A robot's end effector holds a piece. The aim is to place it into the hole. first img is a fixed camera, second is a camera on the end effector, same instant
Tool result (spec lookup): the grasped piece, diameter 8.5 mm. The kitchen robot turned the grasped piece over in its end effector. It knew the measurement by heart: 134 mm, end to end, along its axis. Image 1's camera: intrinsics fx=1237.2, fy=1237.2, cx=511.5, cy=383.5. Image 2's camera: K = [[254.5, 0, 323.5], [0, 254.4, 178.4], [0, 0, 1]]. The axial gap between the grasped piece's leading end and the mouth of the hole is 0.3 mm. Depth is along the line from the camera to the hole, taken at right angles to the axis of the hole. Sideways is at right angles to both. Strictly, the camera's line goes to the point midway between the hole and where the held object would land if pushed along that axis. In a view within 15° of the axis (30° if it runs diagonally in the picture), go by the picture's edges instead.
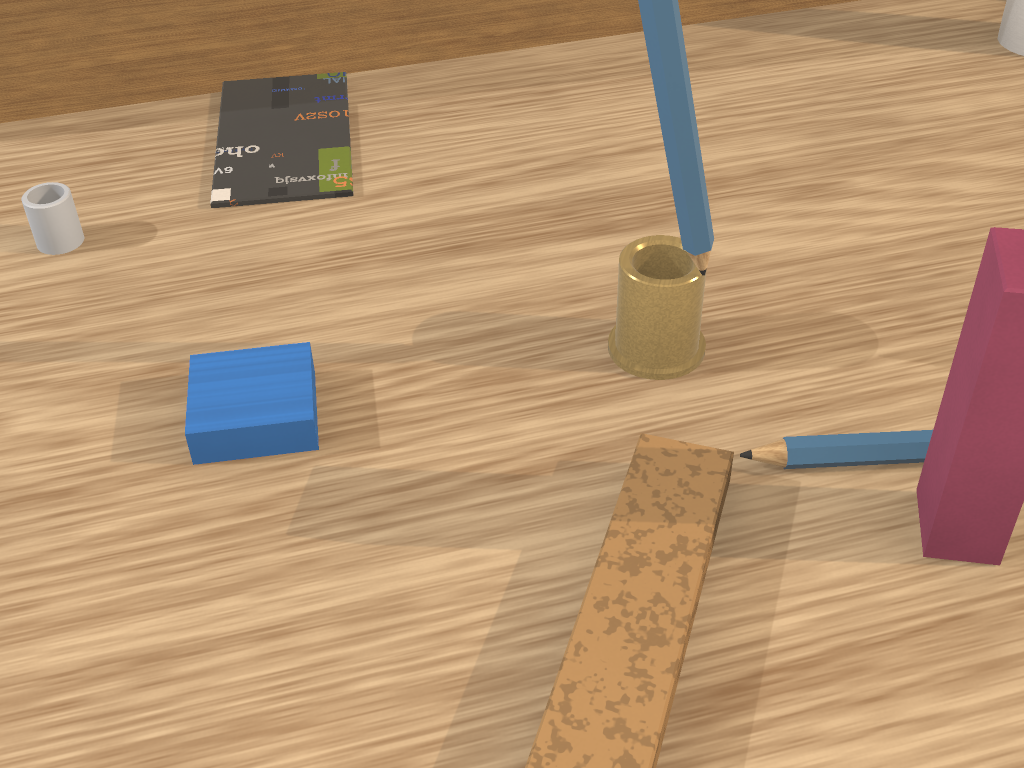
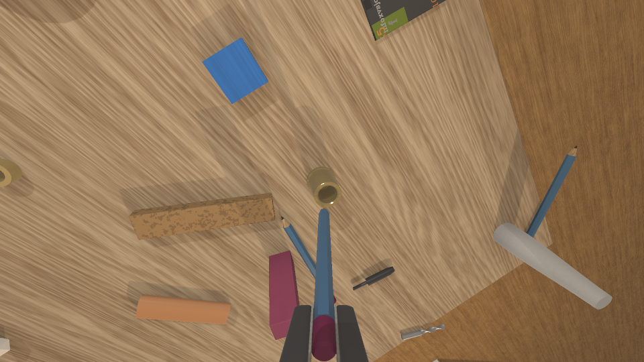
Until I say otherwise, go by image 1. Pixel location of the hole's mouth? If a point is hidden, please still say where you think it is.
[663, 259]
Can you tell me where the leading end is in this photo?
[703, 274]
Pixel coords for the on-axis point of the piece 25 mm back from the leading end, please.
[691, 203]
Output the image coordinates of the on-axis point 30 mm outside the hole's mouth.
[670, 162]
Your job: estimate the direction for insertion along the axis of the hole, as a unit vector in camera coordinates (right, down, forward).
[0.02, 0.75, 0.66]
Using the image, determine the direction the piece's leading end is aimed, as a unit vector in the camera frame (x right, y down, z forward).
[0.23, 0.64, 0.74]
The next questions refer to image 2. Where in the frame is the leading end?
[323, 208]
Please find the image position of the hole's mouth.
[328, 195]
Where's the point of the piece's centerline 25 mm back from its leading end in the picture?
[323, 220]
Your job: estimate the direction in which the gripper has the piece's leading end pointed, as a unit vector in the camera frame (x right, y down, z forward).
[0.00, -0.25, 0.97]
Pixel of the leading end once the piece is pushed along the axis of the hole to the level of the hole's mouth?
[323, 208]
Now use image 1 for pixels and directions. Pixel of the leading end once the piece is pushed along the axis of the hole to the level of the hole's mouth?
[703, 275]
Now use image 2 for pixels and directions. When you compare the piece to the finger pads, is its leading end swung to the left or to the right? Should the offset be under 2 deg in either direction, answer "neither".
neither
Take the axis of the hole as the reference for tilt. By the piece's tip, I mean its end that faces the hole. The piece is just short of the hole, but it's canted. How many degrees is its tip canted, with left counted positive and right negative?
-7°
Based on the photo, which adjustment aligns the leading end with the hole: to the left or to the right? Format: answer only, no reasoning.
Right
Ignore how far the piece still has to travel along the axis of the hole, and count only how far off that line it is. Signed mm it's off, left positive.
7.6 mm
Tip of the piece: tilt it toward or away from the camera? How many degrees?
Toward, 12°
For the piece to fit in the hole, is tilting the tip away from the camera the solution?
No
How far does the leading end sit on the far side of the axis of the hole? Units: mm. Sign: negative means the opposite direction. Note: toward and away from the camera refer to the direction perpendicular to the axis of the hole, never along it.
+9.9
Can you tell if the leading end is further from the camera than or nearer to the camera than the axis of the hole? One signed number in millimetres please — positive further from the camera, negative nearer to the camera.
+9.9
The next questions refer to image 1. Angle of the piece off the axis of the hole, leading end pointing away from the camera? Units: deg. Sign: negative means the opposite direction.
+10
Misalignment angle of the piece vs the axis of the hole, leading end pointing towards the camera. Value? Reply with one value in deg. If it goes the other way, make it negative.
-10
